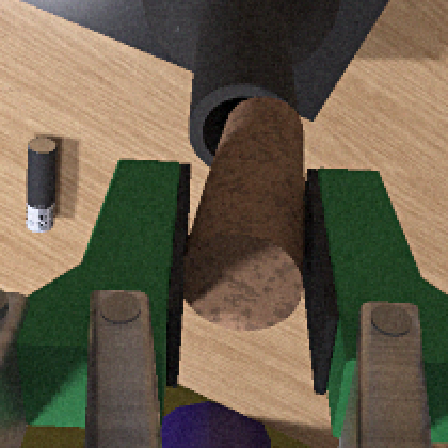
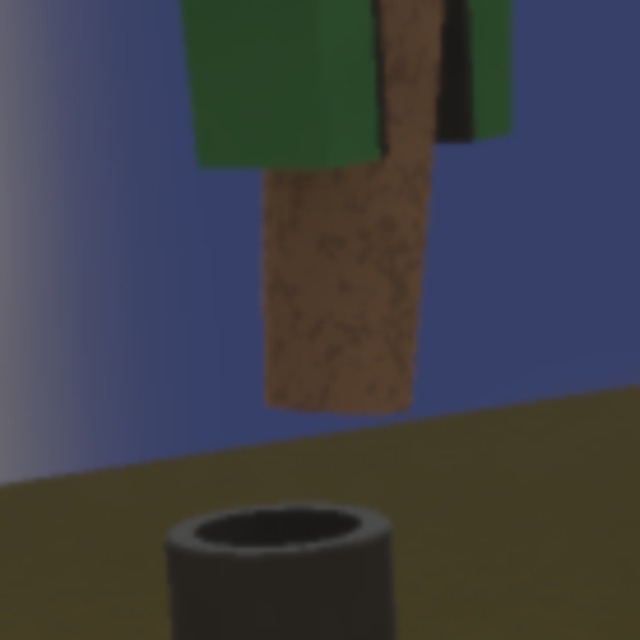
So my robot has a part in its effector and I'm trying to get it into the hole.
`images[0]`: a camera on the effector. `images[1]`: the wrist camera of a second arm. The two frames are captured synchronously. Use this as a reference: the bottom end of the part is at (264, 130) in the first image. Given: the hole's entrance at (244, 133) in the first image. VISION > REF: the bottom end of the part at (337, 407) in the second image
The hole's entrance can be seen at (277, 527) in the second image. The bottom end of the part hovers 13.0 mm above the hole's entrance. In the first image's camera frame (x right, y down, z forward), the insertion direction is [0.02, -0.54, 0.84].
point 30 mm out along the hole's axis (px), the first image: (246, 229)
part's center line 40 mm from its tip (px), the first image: (241, 274)
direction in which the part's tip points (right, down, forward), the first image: [0.13, -0.49, 0.86]
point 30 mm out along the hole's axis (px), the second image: (259, 226)
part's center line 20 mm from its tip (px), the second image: (345, 197)
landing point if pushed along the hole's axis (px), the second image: (344, 539)
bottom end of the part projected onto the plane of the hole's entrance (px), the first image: (262, 94)

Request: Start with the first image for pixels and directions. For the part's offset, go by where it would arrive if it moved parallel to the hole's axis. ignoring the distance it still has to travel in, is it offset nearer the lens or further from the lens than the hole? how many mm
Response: nearer the lens, 8.7 mm

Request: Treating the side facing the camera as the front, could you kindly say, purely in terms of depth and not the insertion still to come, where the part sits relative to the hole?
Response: In front of it

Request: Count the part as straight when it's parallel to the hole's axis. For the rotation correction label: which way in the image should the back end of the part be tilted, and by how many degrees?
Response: Right, 6°

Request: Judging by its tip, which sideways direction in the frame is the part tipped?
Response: Right

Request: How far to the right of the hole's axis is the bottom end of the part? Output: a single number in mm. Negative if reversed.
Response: 3.9

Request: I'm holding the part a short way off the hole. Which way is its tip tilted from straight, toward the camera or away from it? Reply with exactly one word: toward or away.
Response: away

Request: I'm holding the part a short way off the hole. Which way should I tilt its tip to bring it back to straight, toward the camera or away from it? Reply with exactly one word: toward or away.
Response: toward

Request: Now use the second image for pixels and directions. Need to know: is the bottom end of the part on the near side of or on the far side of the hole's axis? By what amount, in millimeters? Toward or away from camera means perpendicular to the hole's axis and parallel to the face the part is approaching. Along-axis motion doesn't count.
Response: near side, 7.0 mm
